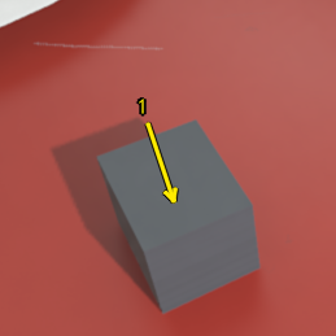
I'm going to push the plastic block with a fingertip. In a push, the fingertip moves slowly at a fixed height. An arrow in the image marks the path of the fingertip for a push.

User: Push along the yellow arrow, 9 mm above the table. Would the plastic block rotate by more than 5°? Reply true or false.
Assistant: false

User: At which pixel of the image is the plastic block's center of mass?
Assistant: (180, 213)
